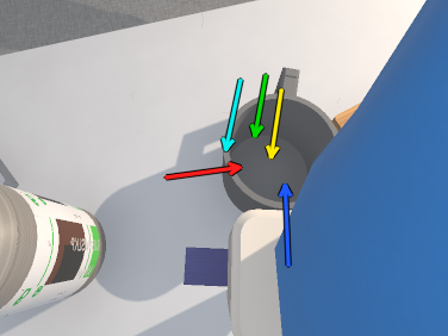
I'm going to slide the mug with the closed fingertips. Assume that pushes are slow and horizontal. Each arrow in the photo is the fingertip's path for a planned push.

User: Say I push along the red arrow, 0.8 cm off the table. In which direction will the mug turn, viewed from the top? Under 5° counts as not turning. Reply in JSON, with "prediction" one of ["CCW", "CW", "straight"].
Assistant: {"prediction": "straight"}
